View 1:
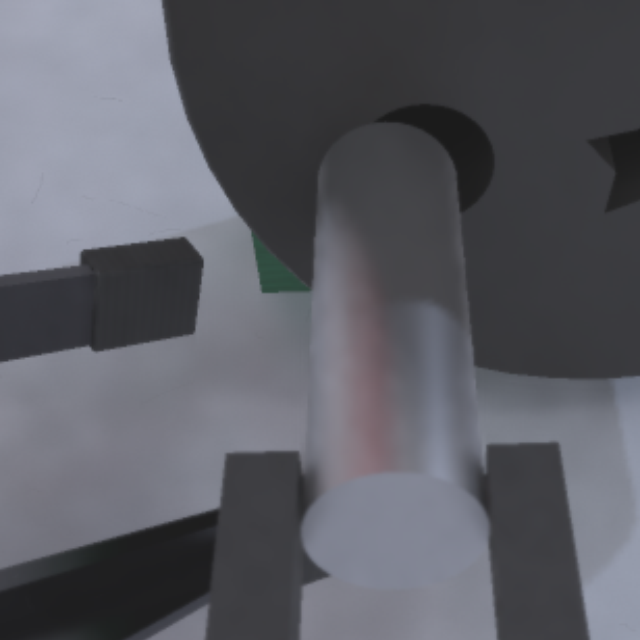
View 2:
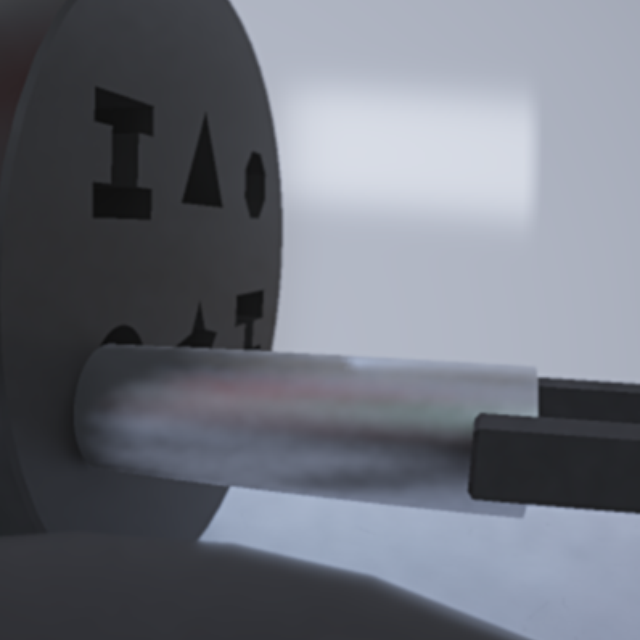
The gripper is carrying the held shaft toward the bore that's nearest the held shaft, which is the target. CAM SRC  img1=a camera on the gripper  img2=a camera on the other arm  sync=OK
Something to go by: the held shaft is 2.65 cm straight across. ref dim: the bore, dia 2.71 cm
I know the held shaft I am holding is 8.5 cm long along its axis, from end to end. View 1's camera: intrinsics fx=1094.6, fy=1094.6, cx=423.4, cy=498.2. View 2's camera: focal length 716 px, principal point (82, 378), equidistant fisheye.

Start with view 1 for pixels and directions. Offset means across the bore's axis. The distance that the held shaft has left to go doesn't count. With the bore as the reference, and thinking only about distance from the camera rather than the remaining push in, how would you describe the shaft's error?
Further from the camera than the target
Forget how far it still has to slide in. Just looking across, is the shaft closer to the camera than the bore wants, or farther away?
farther away
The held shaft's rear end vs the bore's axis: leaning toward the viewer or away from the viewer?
Toward
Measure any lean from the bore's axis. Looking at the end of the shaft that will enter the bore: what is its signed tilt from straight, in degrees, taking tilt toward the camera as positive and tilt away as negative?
-4.3°
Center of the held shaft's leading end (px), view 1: (387, 185)
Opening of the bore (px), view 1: (423, 166)
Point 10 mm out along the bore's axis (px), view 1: (425, 201)
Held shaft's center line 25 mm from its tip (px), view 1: (389, 266)
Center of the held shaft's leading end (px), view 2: (107, 406)
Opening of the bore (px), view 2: (118, 385)
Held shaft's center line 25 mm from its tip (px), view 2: (217, 416)
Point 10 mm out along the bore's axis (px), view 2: (159, 392)
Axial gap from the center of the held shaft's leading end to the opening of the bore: 1 mm
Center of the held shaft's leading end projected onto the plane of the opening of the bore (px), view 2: (102, 405)
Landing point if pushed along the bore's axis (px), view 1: (387, 181)
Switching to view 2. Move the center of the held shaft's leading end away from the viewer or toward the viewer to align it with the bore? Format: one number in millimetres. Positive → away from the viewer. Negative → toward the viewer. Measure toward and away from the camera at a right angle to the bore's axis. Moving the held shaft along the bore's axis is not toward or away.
6
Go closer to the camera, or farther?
Farther.
